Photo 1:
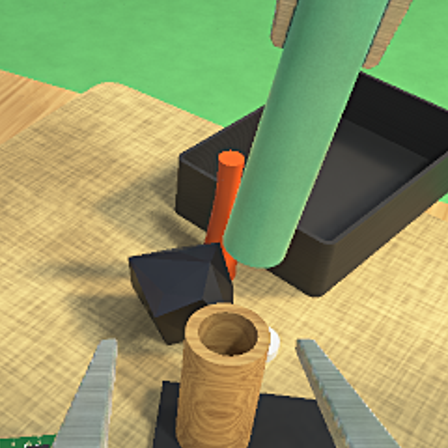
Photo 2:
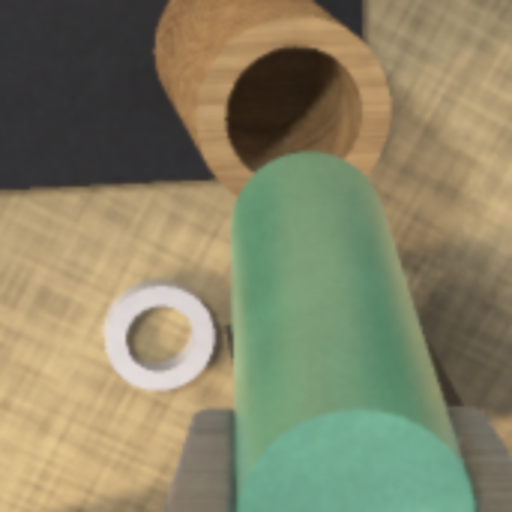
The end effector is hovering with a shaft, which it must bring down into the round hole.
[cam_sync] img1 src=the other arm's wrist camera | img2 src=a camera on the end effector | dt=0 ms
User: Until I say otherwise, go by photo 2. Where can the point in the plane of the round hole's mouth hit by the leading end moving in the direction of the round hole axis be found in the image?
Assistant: (266, 168)
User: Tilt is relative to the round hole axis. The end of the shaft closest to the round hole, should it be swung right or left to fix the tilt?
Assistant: It should be swung left.
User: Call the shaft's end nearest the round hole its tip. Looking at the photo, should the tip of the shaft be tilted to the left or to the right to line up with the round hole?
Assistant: To the left.
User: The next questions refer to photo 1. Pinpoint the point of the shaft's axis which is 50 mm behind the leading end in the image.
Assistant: (299, 119)
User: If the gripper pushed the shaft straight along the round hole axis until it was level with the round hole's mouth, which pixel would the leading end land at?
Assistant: (241, 319)
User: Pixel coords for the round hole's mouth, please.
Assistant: (228, 333)
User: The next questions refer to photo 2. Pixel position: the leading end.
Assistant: (307, 228)
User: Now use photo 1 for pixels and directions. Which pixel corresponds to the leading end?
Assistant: (253, 245)
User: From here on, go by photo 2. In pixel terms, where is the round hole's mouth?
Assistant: (294, 116)
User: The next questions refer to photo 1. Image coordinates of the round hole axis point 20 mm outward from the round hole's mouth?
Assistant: (234, 294)
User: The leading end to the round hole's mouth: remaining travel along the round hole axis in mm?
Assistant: 35.9 mm
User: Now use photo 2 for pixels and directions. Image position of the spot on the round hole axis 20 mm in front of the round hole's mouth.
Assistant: (318, 144)
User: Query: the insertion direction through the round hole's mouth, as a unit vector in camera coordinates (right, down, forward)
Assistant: [-0.14, -0.35, 0.93]
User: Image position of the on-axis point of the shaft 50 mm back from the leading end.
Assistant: (327, 347)
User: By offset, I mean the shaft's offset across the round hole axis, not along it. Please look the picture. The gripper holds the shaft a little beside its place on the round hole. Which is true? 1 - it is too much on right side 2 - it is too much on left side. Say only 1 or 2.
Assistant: 2
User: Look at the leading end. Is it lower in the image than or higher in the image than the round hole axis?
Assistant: lower
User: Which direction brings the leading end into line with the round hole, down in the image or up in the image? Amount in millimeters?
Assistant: up, 8.2 mm
